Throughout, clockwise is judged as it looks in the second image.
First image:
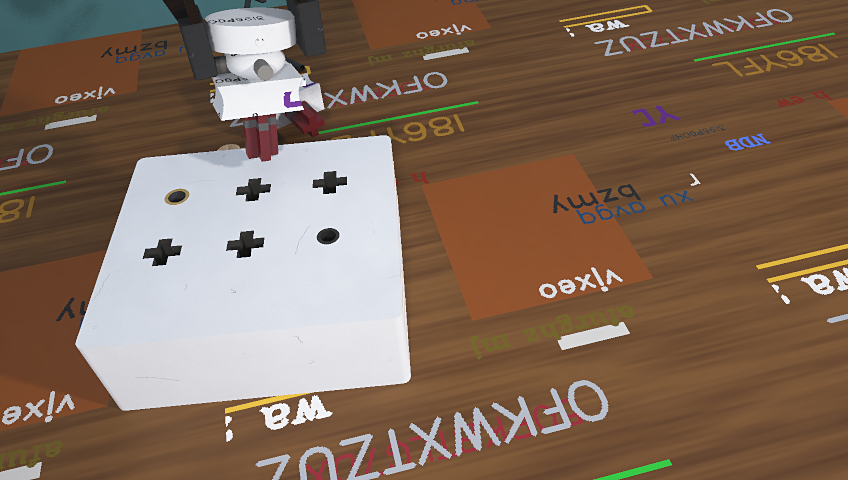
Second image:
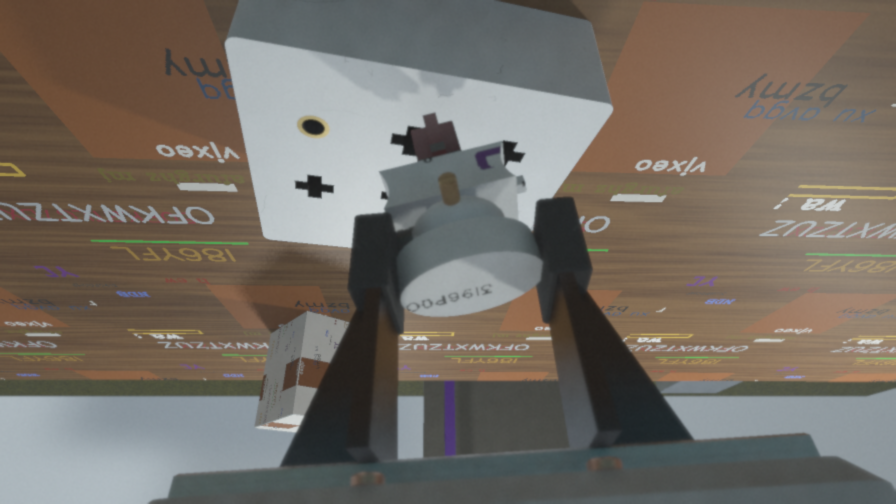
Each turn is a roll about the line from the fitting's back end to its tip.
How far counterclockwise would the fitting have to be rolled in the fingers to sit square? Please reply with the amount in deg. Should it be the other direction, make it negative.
-4.5
